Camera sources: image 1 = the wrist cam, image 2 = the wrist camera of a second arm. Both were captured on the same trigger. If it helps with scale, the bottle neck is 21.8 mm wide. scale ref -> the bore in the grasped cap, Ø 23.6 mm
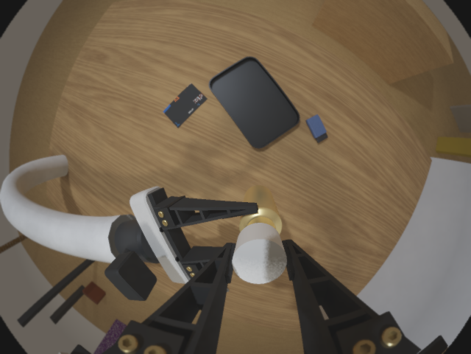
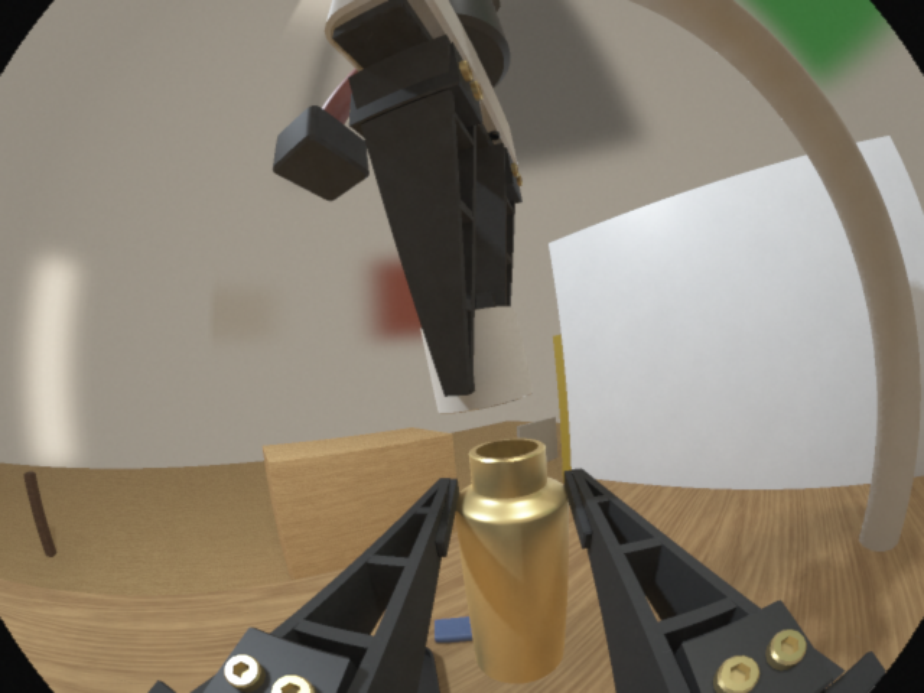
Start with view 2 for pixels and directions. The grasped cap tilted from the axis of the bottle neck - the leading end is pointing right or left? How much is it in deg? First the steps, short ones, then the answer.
Leading end at (485, 402)
10 mm back along its center line: (478, 366)
If it were straight, that would be at (482, 366)
The difference has a component of 4.0 px left
At about 3.65 px/mm, that's 4.0 / 3.65 = 1.1 mm
Its rear end leans asin(1.1 / 10) = 6° that way, so its leading end points right
Final answer: Right, 6°
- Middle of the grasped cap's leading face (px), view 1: (259, 242)
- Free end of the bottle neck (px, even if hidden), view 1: (261, 237)
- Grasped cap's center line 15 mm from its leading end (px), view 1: (259, 255)
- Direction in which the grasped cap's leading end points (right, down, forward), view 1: [0.11, -0.07, 0.99]
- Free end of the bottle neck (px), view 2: (506, 448)
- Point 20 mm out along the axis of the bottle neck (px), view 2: (500, 378)
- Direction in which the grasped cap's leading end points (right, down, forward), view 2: [0.21, 0.97, -0.07]
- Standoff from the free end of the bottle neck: 13.9 mm
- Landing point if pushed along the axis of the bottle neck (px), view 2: (490, 450)
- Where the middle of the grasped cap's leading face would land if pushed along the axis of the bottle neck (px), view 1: (258, 232)
